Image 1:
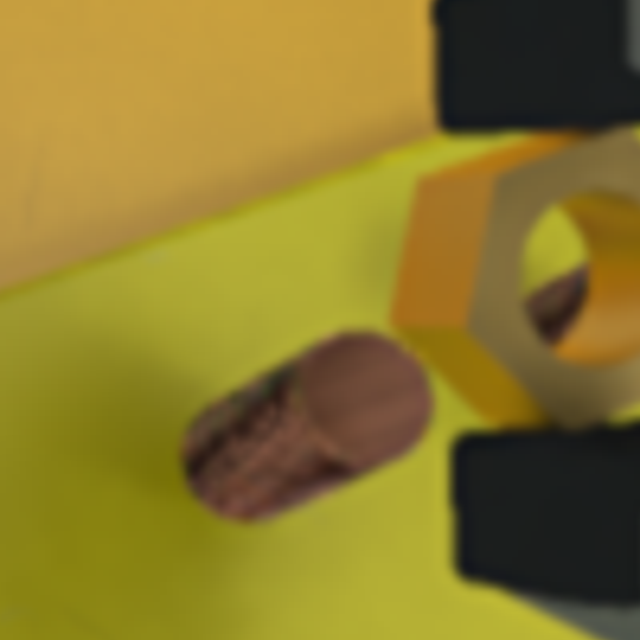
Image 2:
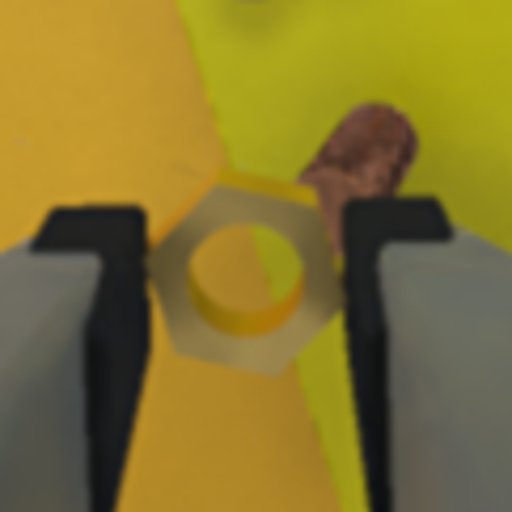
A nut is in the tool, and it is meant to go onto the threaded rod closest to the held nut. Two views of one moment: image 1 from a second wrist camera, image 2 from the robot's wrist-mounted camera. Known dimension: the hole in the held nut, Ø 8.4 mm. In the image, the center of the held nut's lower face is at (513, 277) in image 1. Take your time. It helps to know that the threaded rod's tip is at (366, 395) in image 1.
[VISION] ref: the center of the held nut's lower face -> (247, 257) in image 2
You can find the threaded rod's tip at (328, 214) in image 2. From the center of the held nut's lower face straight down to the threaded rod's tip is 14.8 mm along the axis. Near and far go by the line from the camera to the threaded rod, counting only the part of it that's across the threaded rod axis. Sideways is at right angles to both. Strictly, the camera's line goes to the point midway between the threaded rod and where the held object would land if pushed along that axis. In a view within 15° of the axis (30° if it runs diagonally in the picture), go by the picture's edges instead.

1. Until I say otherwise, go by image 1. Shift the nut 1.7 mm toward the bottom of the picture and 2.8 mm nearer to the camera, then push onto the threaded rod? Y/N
No. Swing the nut's tail end 17.3° toward the top of the picture, pivoting on its leading end. Then make that move, and guide it straight on.

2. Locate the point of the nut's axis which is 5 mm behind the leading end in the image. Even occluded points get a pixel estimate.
(576, 278)

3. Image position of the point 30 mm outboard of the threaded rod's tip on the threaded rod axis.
(636, 252)

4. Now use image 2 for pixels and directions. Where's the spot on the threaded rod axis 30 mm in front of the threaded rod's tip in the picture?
(224, 371)

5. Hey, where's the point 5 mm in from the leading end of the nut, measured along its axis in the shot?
(246, 274)

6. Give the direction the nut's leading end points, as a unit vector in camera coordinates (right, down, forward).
[0.00, -0.10, 0.99]

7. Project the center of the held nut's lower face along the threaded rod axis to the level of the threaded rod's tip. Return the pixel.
(296, 191)

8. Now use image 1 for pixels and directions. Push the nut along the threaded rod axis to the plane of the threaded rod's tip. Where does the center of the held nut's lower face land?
(393, 345)

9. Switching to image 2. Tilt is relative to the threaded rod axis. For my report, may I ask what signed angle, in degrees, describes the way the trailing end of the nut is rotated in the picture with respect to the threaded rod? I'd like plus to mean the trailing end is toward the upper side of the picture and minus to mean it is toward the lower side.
+8.3°

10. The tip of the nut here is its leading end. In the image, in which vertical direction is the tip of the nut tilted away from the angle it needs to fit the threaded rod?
Down
